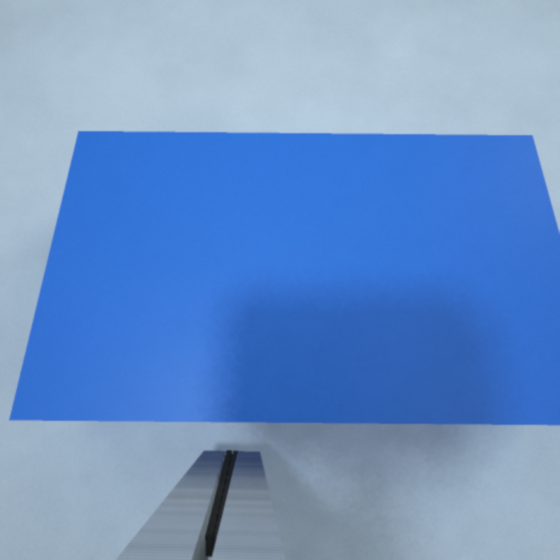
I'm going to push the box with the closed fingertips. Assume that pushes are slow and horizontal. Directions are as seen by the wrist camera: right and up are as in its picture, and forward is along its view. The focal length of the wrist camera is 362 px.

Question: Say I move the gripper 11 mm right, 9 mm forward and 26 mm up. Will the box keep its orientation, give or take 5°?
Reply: Yes
